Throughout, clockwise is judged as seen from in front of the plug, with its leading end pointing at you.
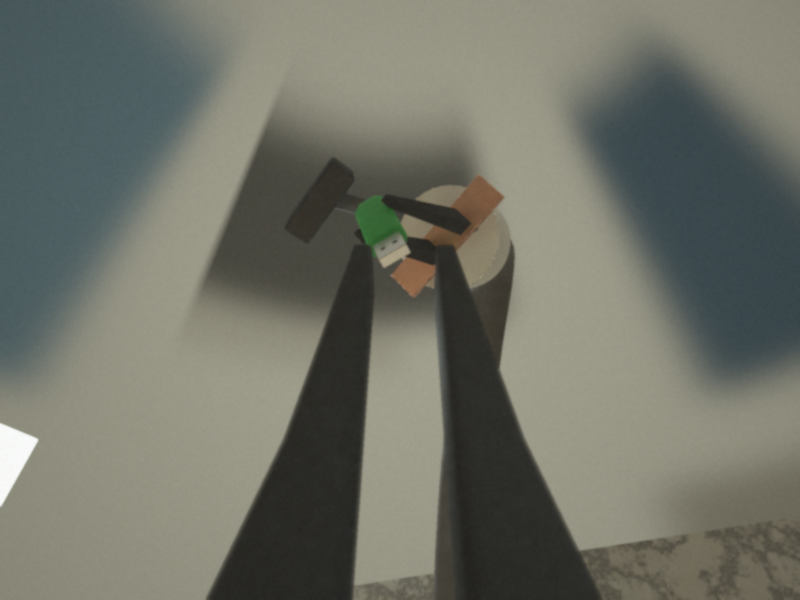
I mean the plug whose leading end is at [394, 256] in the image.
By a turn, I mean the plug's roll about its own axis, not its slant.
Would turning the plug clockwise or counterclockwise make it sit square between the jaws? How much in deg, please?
22 degrees counterclockwise

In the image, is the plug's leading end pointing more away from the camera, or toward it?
toward
